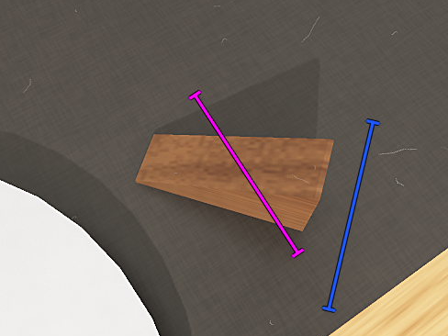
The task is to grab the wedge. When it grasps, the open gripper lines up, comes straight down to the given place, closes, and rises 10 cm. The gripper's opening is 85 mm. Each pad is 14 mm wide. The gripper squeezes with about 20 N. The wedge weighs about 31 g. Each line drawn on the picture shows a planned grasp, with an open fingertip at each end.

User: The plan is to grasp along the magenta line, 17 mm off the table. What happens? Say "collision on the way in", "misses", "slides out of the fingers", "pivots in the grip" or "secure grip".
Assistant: slides out of the fingers
